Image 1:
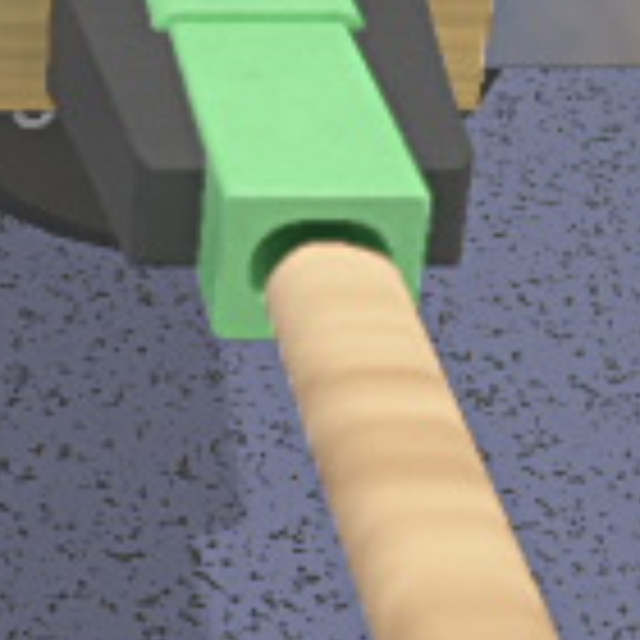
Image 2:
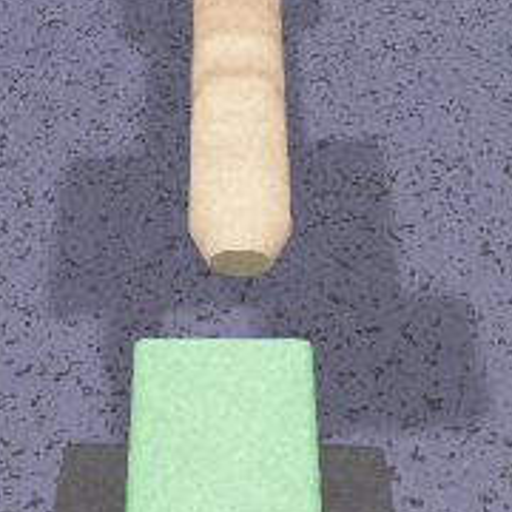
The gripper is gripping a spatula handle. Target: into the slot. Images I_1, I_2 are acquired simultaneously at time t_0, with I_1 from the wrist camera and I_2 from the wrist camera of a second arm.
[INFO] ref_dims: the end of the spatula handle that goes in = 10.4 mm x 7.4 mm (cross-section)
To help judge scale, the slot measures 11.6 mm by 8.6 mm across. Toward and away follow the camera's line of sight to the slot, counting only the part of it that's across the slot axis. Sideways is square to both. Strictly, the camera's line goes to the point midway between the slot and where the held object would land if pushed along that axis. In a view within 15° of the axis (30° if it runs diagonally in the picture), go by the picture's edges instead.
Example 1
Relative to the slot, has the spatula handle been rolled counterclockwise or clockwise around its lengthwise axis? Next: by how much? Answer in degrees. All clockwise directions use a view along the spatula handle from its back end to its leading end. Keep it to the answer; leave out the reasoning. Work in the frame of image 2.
0 degrees
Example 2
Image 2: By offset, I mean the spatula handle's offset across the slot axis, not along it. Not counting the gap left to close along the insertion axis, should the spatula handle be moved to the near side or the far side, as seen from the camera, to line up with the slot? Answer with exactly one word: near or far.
far
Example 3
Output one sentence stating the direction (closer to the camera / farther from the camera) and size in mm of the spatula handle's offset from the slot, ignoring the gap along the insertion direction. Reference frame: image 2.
The spatula handle is 4.5 mm closer to the camera.
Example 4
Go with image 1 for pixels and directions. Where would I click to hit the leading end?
x=324, y=271
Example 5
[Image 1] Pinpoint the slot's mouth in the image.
x=320, y=267
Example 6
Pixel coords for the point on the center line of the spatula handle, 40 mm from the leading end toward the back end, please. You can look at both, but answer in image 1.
x=436, y=567
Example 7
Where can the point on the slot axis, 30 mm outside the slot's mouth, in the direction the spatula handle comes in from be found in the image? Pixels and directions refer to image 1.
x=395, y=463
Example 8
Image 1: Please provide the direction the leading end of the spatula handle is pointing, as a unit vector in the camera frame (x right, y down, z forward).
[0.00, -0.47, 0.88]
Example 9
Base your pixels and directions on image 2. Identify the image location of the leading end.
x=240, y=263
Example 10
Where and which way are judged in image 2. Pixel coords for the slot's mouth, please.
x=223, y=372
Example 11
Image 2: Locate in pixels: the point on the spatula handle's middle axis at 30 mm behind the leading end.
x=237, y=44
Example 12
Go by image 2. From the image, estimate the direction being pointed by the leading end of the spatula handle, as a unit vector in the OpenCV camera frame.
[-0.02, 0.73, -0.69]
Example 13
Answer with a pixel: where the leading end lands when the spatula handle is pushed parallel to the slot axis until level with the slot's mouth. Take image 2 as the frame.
x=241, y=348
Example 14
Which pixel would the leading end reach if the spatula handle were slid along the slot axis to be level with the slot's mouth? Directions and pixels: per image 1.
x=303, y=217
